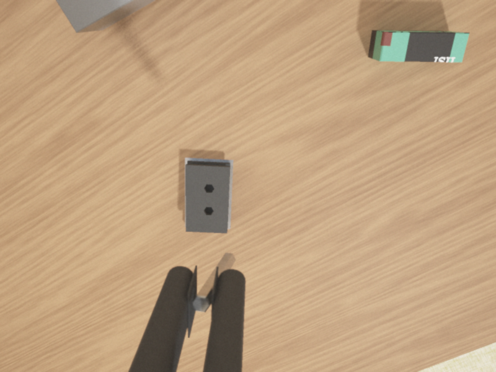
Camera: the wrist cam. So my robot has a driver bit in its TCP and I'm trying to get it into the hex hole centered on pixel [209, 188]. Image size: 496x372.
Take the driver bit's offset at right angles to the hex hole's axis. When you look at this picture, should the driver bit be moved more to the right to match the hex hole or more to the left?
left
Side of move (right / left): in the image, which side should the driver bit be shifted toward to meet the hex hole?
Left
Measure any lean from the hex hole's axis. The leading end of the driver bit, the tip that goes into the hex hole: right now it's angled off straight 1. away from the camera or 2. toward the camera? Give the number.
1
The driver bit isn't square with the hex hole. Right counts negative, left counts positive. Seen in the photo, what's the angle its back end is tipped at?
11.7°
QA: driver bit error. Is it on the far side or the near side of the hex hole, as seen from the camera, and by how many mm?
Far side, 2 mm
